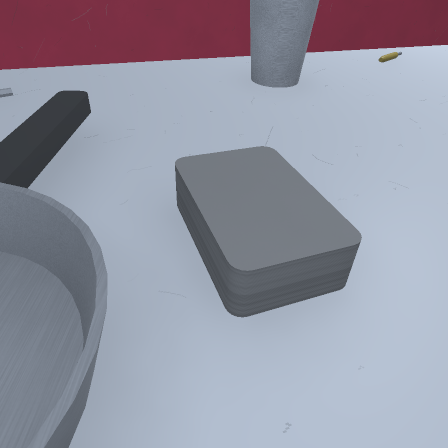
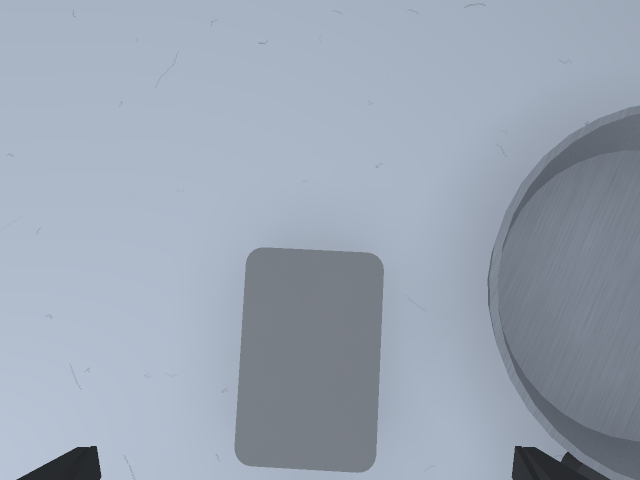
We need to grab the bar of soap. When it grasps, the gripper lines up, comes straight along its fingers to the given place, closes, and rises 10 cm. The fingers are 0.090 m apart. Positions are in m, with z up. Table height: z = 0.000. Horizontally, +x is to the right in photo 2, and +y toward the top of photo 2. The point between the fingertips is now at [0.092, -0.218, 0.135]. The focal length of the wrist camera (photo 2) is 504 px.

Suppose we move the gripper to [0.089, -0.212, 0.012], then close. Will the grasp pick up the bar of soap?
Yes

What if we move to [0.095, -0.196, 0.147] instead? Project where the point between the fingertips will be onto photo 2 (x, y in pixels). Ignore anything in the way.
[318, 370]

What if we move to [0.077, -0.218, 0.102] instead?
[256, 419]
